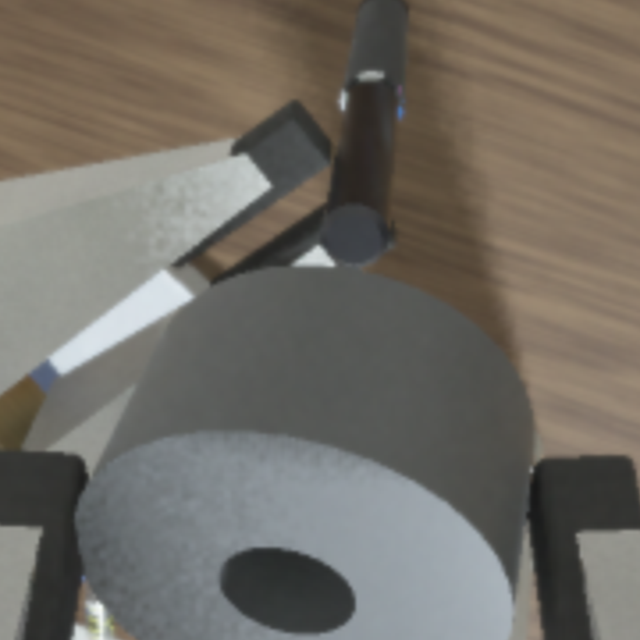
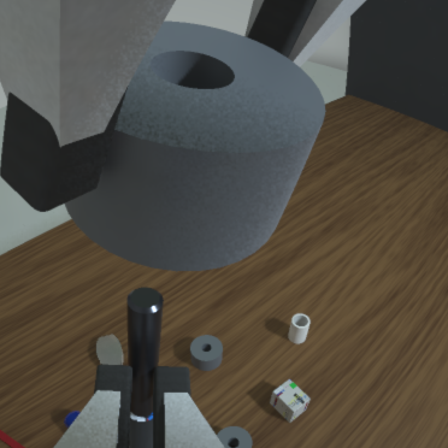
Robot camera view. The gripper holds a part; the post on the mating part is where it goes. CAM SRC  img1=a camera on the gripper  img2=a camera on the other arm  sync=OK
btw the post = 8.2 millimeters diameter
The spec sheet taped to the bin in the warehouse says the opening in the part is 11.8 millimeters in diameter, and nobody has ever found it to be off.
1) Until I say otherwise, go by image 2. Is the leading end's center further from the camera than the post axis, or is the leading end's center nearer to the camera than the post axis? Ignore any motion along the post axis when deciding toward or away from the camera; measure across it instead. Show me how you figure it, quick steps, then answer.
Image 2: leading end at (173, 181), post at (145, 297)
Image 1: leading end at (338, 421), post at (354, 239)
Let g be the gap along the axis, d the offset away from image 2's camera, and s the offset to the right in image 2
s ≈ 4.2 mm
In image 2 it looks 19.7 mm out along the axis: 0.7 g + 0.72 d - 0.02 s = 19.7
In image 1 it looks 17.6 mm out along the axis: 0.42 g - 0.6 d + 0.68 s = 17.6
Solving: g = 31.1 mm, d = -2.8 mm
=> Nearer
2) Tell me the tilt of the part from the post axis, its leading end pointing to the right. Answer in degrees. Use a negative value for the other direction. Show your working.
Leading end at (173, 181)
20 mm back along its center line: (191, 76)
If it were straight, that would be at (180, 65)
The difference has a component of 10.1 px to the right
At about 6.98 px/mm, that's 10.1 / 6.98 = 1.4 mm
Its rear end leans asin(1.4 / 20) = 4° that way, so its leading end points to the left
=> -4
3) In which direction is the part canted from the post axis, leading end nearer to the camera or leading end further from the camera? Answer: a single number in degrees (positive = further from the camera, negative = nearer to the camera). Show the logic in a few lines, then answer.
If it were straight, the part would be seen about 61° from end-on
It's seen about 48° from end-on
Its rear end leans 61 - 48 = 13° nearer to the camera, so its leading end points further from the camera
=> 13
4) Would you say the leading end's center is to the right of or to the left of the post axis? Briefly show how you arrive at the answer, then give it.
Leading end at (173, 181), post at (145, 297)
Gap along the axis ≈ 31.1 mm
Pushed straight on, it lands at (164, 306)
Its miss has a component of 19.2 px to the right
Scale that way ≈ 4.55 px/mm
Offset = 19.2 / 4.55 = 4.2 mm
=> Right
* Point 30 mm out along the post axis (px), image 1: (336, 372)
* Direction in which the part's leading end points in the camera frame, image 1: [0.22, -0.50, 0.84]
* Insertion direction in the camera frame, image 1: [0.09, -0.34, 0.94]
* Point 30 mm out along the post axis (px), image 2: (148, 178)
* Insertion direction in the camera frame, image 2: [-0.02, 0.77, 0.64]
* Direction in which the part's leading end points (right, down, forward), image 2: [-0.08, 0.61, 0.79]
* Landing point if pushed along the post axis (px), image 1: (356, 276)
